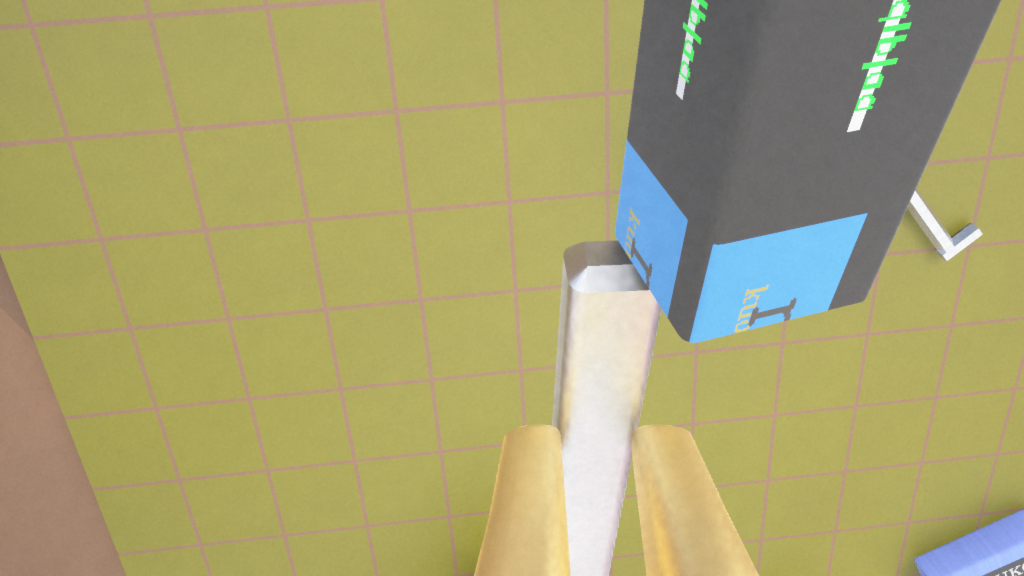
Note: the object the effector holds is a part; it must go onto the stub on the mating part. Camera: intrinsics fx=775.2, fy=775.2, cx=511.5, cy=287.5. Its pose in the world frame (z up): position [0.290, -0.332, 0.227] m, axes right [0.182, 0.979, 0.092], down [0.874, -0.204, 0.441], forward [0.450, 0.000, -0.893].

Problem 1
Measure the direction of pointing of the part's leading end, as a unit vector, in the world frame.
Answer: [0.94, -0.15, -0.30]
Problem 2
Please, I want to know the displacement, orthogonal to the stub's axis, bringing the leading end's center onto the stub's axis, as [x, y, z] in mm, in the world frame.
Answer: [-1.6, -6.4, -1.9]
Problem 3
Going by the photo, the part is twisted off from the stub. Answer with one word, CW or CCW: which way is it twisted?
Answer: CCW
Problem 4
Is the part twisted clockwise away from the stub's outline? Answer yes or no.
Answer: No
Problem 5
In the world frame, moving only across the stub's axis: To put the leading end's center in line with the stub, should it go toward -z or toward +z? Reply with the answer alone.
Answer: -z
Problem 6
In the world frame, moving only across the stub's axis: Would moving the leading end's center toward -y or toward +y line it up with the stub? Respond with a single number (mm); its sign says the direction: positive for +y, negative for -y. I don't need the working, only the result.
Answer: -6
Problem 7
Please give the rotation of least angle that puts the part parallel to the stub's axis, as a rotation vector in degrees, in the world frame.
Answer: [0, 0, 0]
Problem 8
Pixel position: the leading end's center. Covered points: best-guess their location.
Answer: [734, 266]
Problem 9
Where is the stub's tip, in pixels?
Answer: [616, 252]
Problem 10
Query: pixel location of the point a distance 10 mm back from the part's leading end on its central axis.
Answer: [775, 116]
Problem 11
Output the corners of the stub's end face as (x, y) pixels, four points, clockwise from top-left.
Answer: [582, 241], [643, 239], [650, 263], [587, 266]
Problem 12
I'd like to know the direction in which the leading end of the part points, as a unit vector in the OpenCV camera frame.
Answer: [-0.01, 0.72, 0.69]
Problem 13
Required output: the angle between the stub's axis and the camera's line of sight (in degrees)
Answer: 49
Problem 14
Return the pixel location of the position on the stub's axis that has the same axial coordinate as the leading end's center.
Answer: [616, 250]
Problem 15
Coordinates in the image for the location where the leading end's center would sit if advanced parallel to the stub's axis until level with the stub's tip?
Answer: [733, 268]
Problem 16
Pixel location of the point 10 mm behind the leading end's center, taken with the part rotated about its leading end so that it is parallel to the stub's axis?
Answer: [775, 116]
